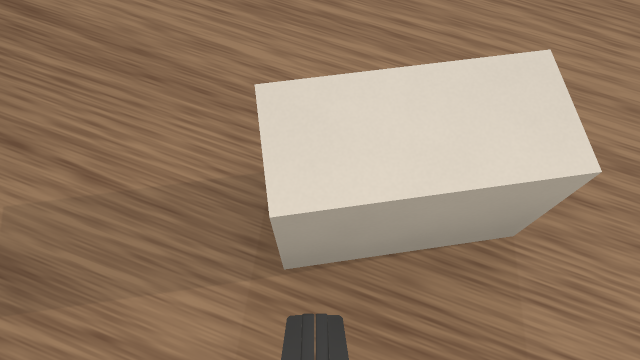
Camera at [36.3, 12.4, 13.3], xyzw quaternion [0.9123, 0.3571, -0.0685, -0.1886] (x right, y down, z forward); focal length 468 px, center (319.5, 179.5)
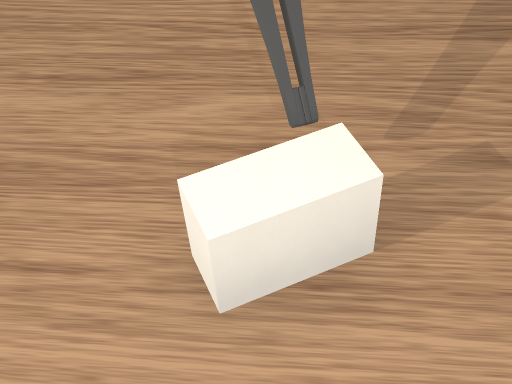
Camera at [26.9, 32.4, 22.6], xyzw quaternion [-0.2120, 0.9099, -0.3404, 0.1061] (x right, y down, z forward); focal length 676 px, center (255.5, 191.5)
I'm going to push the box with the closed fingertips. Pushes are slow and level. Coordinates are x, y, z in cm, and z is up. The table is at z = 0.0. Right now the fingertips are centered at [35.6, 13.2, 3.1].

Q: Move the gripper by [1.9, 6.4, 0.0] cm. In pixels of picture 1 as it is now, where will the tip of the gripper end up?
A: [555, 178]

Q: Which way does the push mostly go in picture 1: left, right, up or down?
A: right

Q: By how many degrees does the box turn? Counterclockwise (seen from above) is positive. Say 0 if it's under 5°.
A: 10

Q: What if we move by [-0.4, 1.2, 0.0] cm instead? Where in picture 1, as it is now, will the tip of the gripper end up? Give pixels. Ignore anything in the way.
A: [341, 271]

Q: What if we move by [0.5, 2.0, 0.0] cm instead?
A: [393, 271]
